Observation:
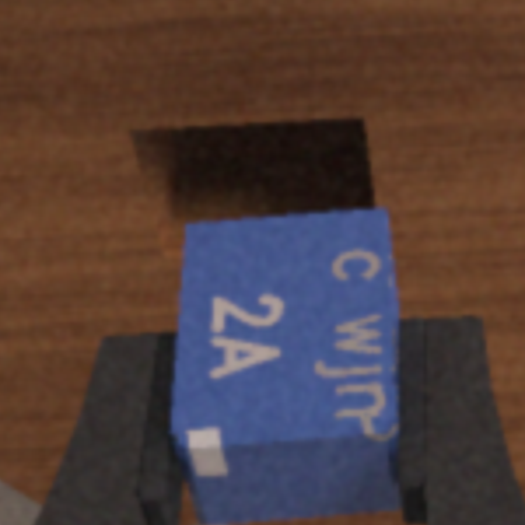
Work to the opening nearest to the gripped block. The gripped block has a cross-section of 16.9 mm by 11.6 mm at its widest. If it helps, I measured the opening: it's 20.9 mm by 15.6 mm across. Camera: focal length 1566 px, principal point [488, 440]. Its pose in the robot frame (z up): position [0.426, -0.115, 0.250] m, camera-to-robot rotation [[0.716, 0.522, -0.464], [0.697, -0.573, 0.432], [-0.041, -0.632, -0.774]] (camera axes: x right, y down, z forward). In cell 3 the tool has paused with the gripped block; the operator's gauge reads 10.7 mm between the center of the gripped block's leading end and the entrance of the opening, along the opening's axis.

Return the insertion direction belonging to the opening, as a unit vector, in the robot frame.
[-0.72, 0.69, 0.00]
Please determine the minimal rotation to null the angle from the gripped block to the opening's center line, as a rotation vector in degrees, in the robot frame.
[0, 0, -2]
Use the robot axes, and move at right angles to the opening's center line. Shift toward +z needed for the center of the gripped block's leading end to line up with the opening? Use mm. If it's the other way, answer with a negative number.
-1.4
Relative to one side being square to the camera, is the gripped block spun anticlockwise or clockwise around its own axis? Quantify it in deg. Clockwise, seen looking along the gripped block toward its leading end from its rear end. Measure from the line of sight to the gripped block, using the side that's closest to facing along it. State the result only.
Anticlockwise, 8°
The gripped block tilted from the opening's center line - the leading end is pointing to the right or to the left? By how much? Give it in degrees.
Left, 2°
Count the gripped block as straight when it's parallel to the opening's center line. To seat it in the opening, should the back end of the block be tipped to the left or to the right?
left
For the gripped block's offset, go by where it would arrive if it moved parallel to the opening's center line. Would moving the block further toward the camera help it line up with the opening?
No
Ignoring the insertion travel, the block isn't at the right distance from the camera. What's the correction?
Move it farther from the camera.
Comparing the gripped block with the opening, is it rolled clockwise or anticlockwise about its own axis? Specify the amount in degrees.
0°
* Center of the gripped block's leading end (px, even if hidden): [296, 258]
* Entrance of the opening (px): [260, 190]
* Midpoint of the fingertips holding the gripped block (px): [296, 344]
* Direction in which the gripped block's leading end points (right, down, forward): [-0.07, -0.77, 0.64]
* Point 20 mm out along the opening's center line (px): [246, 349]
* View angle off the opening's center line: 42°
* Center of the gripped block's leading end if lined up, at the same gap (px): [253, 271]
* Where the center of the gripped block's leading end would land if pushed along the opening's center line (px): [300, 176]
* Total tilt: 2°
